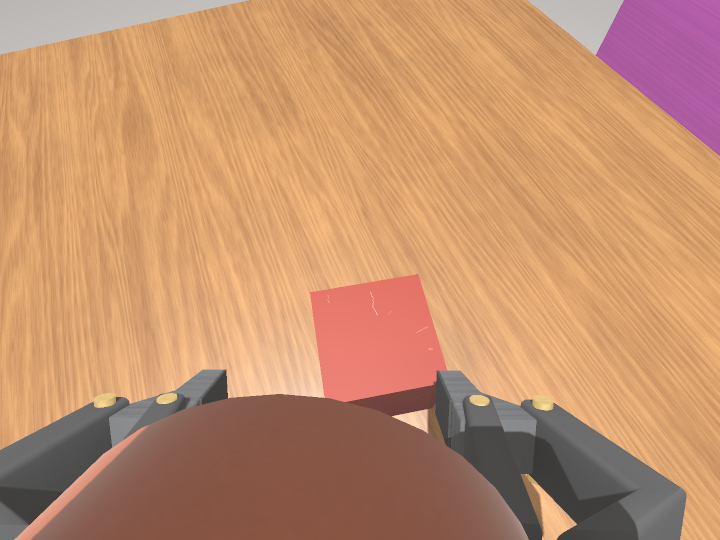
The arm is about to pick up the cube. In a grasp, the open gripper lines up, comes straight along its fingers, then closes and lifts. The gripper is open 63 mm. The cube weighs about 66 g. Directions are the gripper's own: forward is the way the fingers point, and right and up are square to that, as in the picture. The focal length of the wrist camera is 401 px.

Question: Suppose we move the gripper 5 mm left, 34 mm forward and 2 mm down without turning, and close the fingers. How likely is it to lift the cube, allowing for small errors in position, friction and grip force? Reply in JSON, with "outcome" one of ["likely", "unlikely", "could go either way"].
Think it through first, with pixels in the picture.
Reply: Open fingertips: (243, 355) and (406, 356)
Their height above the table: 25 mm
Way in: a finger hits the cube at (413, 387).
Answer: {"outcome": "unlikely"}

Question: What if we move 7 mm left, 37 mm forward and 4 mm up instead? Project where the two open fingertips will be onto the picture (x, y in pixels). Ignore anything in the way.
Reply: (241, 337) and (402, 337)

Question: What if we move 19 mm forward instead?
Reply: (245, 366) and (426, 367)

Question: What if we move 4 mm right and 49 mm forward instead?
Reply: (275, 337) and (424, 338)

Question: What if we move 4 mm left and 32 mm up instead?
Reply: (208, 289) and (425, 289)

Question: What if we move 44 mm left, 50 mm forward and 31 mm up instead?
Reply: (159, 264) and (310, 264)

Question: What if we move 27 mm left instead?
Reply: (140, 390) and (347, 391)

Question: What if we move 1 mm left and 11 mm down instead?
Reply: (227, 423) and (432, 424)
